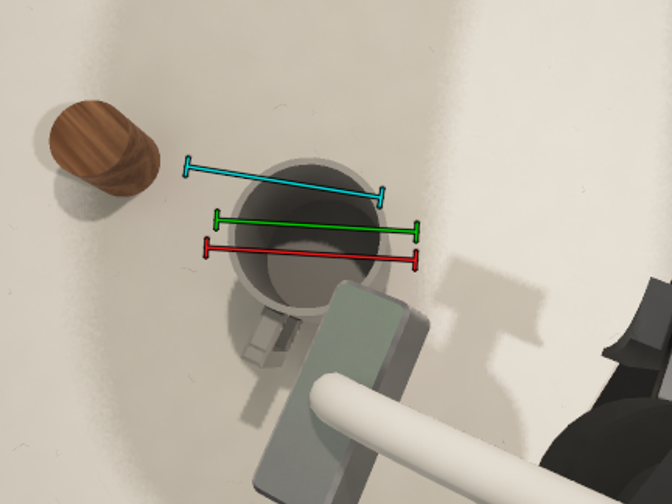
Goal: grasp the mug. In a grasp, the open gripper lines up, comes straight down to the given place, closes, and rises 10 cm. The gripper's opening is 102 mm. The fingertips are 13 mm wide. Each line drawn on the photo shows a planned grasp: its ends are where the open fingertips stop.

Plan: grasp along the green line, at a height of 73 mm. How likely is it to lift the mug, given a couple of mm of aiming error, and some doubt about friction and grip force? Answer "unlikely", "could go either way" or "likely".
likely
